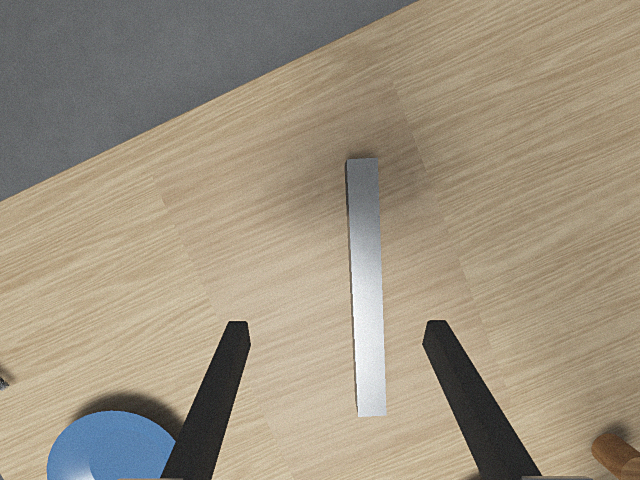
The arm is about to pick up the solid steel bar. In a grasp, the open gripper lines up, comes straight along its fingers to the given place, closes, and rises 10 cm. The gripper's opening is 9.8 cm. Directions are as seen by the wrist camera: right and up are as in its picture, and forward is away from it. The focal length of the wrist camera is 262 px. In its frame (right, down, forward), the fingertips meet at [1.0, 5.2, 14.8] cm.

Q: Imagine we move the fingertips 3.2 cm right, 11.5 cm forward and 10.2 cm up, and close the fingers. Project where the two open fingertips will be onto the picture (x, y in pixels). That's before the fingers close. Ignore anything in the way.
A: [312, 189] and [409, 189]

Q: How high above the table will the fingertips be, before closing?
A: 1.4 cm

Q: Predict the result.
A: It swings in the fingers, since they grip too far from its center of mass.
